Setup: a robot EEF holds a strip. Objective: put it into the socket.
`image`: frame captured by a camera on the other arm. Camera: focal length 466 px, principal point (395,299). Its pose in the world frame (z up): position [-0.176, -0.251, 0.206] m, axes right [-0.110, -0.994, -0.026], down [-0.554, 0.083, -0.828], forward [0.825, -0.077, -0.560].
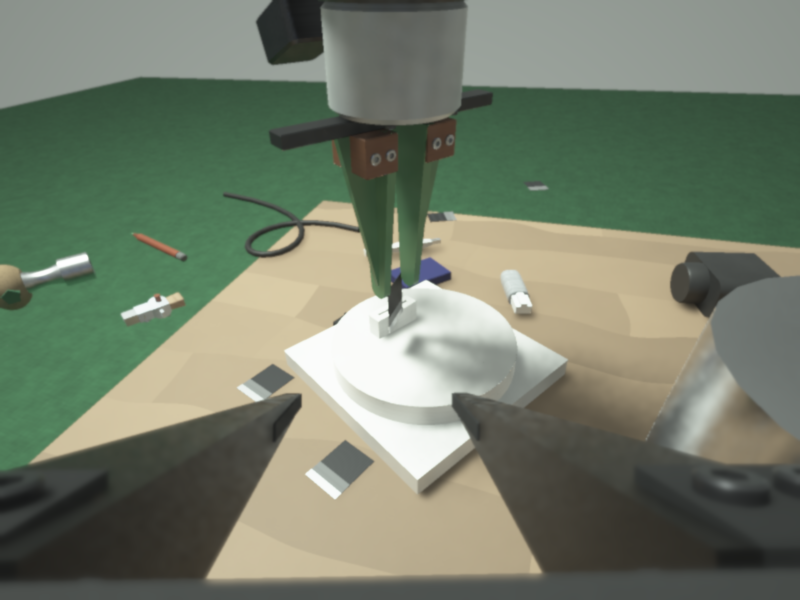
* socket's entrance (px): (392,307)
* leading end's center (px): (396,321)
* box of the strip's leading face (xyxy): [389, 311, 402, 332]
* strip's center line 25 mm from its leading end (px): (394,285)
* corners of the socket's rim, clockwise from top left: (377,314), (405,299), (407,300), (379,315)
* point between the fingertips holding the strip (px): (395,289)
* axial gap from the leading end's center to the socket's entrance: 1.5 mm
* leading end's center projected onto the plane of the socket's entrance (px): (396,323)
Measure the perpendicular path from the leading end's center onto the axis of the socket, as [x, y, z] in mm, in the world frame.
[16.9, 0.1, 0.0]
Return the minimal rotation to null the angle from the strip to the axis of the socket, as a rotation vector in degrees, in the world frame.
[0, 0, 0]
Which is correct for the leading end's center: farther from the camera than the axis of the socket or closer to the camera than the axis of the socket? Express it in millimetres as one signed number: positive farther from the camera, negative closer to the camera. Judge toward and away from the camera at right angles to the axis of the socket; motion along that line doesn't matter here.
-16.8
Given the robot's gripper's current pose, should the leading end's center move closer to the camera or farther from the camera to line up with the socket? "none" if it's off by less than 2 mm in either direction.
farther
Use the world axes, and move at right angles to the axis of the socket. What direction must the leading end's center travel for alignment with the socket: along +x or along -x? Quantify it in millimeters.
+x, 16.9 mm
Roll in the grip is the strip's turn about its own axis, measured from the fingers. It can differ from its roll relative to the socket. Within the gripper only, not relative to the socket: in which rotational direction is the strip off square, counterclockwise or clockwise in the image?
Counterclockwise
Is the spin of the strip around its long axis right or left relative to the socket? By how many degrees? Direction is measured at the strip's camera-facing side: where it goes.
right, 29°
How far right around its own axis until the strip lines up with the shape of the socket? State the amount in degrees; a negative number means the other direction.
-29
